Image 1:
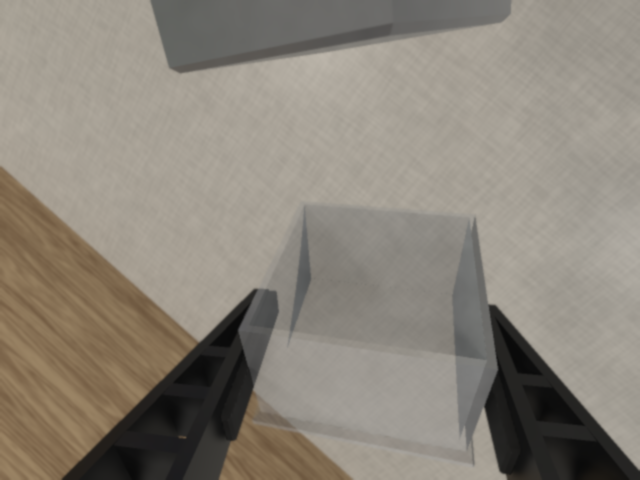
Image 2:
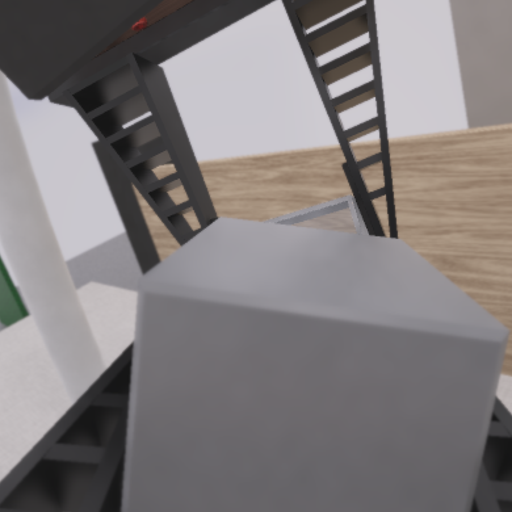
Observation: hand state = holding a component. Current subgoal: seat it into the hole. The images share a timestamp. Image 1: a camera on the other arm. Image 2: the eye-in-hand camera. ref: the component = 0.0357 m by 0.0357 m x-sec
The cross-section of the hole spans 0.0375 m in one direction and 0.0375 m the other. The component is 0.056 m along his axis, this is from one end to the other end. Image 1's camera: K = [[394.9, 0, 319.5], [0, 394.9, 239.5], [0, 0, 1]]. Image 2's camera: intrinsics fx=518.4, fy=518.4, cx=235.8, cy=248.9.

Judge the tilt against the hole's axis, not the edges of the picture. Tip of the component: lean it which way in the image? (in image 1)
Left

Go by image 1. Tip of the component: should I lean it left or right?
Left.

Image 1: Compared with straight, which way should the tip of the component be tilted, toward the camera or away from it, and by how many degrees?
Away from the camera, 12.5°

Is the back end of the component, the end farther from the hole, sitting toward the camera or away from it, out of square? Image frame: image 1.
Away from it

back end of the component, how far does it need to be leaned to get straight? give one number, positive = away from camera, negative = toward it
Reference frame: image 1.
-12.5°

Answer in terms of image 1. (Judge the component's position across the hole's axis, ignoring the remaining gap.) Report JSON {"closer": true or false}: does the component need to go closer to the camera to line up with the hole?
{"closer": true}

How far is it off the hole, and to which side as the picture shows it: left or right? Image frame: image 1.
5.5 mm to the left

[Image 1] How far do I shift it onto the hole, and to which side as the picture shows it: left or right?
5.5 mm to the right
